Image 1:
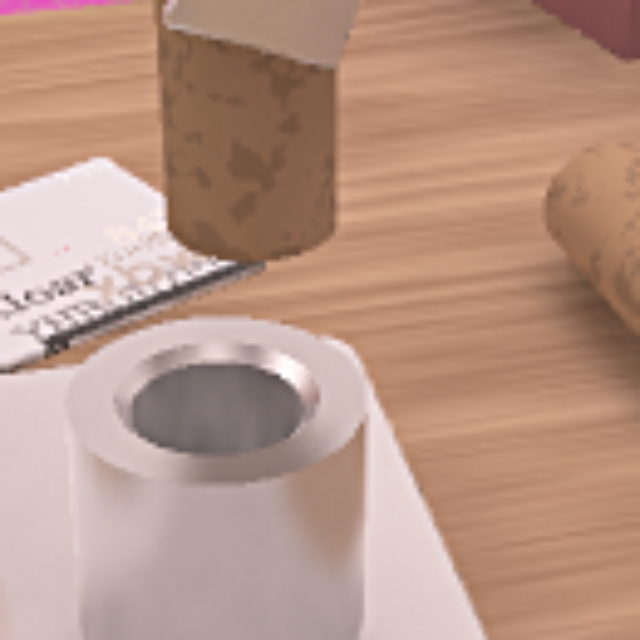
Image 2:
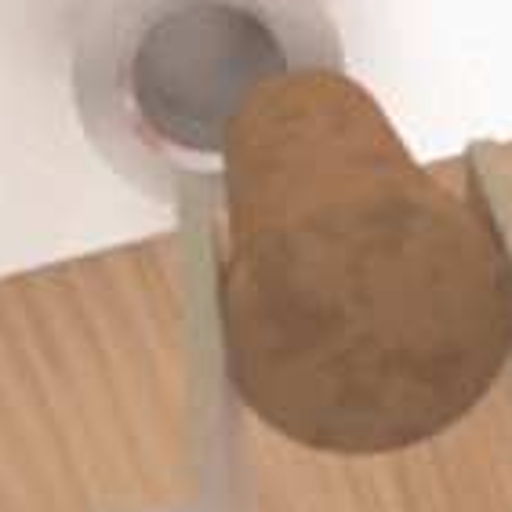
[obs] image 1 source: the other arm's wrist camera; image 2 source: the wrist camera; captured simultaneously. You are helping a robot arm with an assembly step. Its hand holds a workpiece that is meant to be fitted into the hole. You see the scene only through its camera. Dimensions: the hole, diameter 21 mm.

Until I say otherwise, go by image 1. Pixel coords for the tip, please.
[252, 220]
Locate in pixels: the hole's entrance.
[216, 396]
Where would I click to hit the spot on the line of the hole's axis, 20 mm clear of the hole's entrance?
[213, 252]
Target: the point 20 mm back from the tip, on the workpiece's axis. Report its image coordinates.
[248, 68]
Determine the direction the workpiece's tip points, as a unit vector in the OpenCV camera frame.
[0.01, 0.86, 0.51]
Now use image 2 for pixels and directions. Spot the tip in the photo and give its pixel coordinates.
[309, 151]
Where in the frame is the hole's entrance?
[210, 83]
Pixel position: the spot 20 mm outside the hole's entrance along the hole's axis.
[210, 127]
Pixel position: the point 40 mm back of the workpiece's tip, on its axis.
[359, 295]
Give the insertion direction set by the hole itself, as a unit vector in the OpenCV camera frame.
[-0.09, -0.33, 0.94]
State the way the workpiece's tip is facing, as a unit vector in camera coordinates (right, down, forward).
[-0.11, -0.32, 0.94]
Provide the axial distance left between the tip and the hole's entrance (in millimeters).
18 mm
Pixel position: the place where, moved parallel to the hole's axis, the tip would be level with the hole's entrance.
[297, 110]
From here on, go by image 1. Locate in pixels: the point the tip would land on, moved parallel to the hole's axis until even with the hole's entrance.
[254, 345]
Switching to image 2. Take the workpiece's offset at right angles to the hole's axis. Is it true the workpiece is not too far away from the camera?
No
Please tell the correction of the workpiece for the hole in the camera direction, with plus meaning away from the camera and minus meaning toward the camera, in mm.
-5 mm
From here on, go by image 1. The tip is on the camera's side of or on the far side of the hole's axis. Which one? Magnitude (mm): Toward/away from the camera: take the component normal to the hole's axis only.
far side, 11 mm
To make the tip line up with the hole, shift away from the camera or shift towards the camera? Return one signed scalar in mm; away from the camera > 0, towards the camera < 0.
-11
